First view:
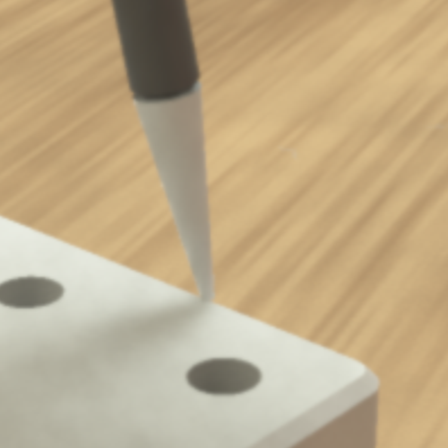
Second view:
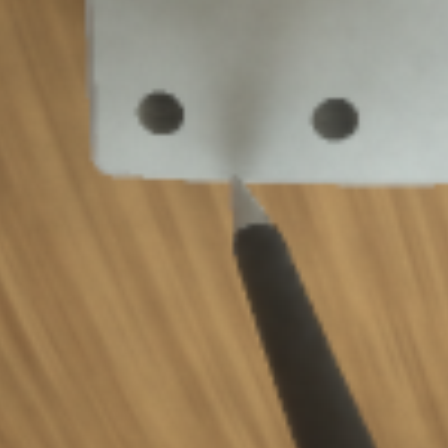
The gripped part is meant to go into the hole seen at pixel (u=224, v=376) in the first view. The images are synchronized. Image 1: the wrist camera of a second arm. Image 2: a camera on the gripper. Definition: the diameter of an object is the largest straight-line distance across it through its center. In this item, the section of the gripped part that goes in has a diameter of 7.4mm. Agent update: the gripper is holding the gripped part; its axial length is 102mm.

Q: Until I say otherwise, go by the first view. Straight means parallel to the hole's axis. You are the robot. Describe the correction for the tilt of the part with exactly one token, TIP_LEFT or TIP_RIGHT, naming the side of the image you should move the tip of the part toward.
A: TIP_LEFT

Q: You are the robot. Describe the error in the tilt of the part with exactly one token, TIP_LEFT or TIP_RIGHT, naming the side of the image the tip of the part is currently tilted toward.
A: TIP_RIGHT

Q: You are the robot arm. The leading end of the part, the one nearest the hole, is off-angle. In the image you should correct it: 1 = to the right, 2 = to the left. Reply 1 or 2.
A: 2

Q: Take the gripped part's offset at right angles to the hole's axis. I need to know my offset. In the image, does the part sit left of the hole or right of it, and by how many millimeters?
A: Left of it, 1.9 mm

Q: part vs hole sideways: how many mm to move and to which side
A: 1.9 mm, right

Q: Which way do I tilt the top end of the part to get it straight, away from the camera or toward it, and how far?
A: Toward the camera, 2 degrees

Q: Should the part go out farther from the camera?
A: No
